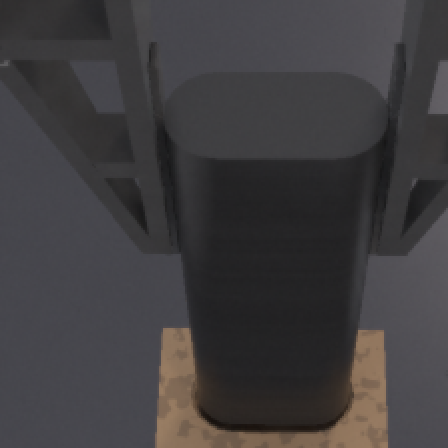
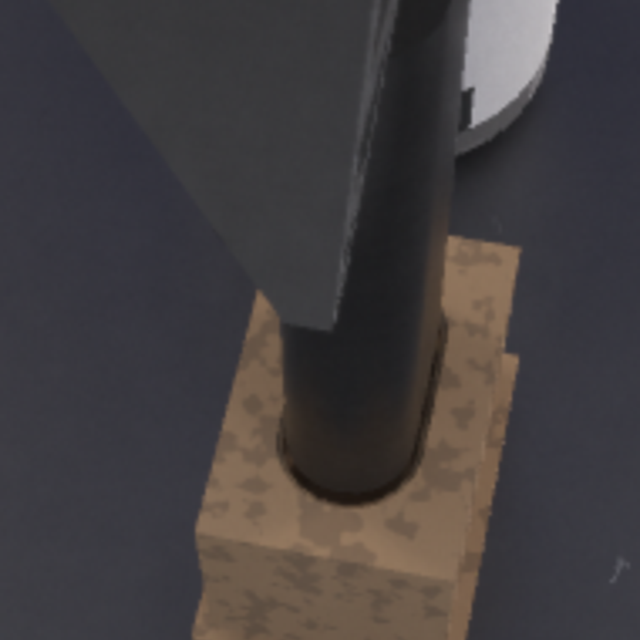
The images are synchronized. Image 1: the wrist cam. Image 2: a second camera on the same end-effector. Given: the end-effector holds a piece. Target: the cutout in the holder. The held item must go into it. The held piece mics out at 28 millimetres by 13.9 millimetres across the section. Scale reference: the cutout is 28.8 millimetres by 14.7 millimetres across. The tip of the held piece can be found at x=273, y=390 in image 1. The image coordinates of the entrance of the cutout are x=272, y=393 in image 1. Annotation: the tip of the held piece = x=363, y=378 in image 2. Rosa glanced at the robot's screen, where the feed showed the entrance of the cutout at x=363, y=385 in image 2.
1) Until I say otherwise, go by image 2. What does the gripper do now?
It's lined up and straight, so push it straight in.
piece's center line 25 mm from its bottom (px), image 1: x=274, y=314
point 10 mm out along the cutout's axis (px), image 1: x=272, y=365
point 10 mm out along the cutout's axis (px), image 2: x=364, y=337
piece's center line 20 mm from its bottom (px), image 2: x=366, y=277
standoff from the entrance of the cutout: 1.1 mm
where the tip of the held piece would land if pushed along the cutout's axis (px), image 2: x=363, y=383
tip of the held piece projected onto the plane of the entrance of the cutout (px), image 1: x=273, y=393
